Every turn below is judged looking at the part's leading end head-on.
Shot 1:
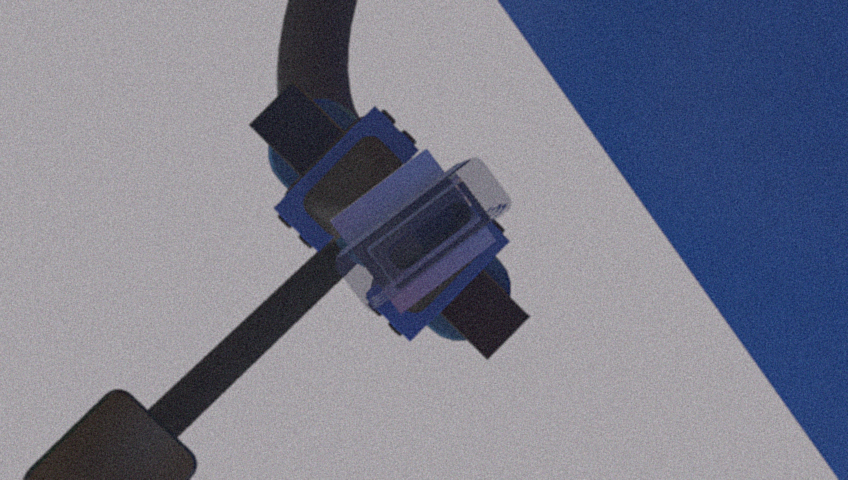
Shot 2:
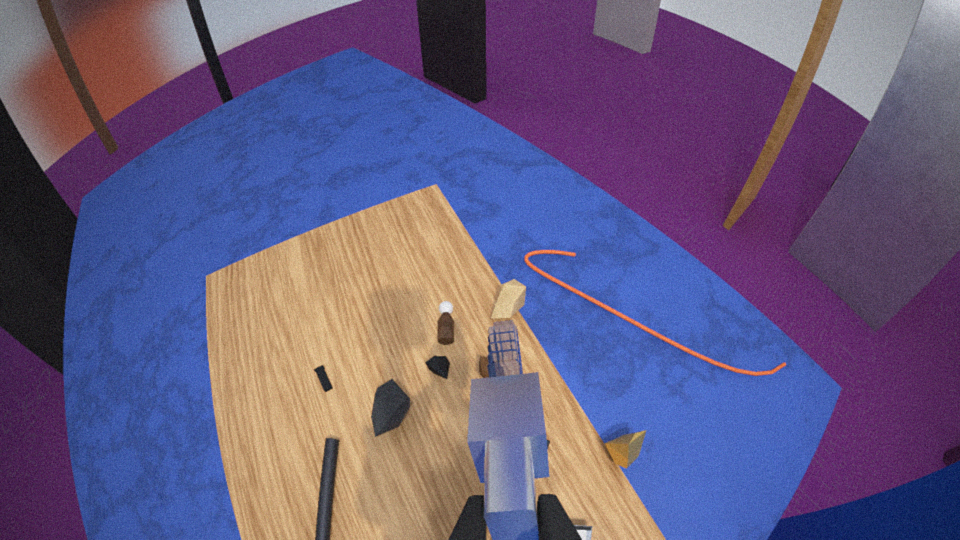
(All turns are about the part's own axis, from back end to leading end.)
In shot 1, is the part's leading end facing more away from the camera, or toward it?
Toward
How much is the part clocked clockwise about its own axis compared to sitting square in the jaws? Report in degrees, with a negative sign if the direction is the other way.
8
